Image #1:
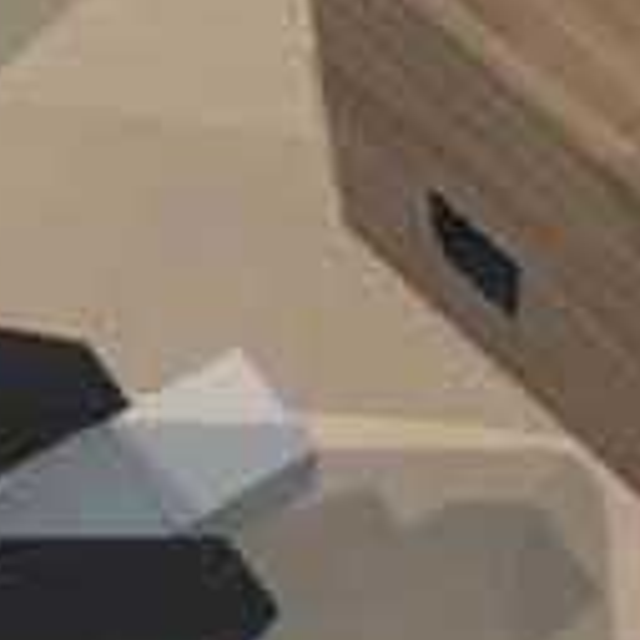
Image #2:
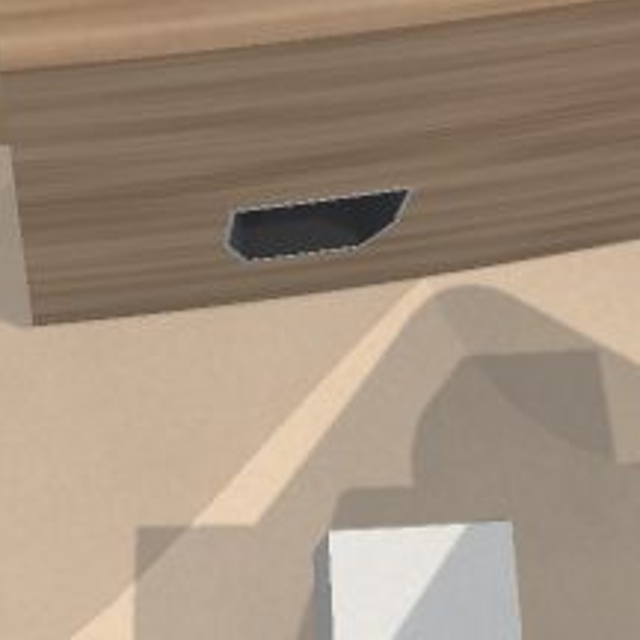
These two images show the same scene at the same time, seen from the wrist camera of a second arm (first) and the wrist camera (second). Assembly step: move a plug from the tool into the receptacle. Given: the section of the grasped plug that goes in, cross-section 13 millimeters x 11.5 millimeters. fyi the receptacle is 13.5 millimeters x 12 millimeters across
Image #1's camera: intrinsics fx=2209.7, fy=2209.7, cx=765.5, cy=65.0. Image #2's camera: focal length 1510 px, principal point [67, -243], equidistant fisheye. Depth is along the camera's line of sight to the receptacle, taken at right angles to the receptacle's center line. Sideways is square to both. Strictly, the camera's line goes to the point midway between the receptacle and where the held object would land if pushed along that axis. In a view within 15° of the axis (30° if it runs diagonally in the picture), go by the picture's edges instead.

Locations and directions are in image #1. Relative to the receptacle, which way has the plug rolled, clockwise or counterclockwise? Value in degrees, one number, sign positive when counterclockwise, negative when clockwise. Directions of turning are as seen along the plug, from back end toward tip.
-2
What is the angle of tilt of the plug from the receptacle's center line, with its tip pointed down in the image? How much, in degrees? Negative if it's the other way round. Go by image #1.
7
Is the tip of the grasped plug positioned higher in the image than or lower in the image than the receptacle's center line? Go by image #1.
Lower
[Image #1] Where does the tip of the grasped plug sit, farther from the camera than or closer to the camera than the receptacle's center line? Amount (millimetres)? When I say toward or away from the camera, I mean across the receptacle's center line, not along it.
2.2 mm closer
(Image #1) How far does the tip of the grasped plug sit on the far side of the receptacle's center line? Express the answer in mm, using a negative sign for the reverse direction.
-2.2
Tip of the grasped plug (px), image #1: [281, 427]
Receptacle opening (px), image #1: [476, 258]
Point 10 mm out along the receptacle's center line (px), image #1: [399, 318]
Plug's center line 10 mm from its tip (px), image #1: [186, 484]
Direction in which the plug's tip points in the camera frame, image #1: [0.76, -0.43, 0.48]
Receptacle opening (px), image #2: [313, 228]
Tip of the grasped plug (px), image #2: [403, 540]
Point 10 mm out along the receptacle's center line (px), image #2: [335, 347]
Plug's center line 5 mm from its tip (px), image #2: [407, 606]
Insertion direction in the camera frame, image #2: [-0.10, -0.78, 0.62]
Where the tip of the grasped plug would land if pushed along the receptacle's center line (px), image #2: [343, 218]
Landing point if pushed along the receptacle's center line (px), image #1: [490, 264]
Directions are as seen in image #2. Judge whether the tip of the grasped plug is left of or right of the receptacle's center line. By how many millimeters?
2.4 mm right
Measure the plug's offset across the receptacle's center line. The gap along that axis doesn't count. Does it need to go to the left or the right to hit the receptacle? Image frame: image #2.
left
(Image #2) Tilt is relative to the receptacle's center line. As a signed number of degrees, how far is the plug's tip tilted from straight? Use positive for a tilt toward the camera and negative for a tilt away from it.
-5°
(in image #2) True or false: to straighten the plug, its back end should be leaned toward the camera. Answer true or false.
false
